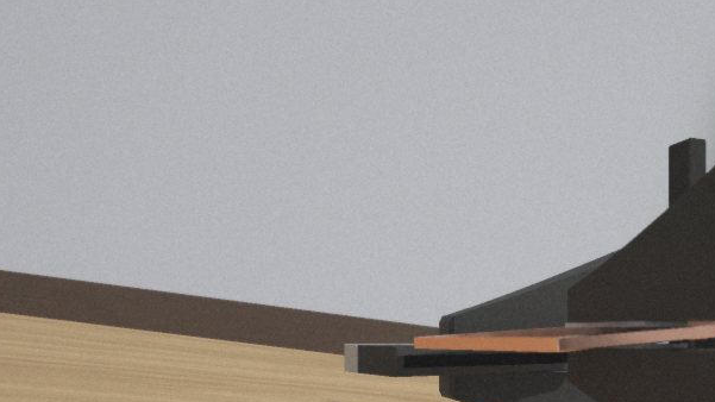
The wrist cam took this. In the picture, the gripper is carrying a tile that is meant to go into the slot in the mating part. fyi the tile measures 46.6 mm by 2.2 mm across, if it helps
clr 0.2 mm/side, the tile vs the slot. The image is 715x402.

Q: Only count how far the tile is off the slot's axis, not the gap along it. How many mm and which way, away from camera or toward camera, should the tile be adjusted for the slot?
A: 1.1 mm away from the camera.
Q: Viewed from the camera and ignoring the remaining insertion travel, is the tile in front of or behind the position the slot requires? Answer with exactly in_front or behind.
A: in_front
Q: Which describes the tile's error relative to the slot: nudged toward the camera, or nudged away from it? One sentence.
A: It's nudged toward the camera.
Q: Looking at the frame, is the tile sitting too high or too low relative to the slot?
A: Too high
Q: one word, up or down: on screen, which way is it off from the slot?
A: up
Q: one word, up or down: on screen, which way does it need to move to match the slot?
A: down
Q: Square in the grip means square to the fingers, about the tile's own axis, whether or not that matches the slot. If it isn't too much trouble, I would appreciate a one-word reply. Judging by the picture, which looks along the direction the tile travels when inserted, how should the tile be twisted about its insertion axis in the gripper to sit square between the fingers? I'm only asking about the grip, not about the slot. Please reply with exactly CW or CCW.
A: CW
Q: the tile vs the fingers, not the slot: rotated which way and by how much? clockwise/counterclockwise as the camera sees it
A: counterclockwise, 4°
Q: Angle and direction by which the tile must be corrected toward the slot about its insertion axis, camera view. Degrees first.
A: 4° clockwise
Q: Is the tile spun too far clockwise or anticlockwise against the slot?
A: anticlockwise
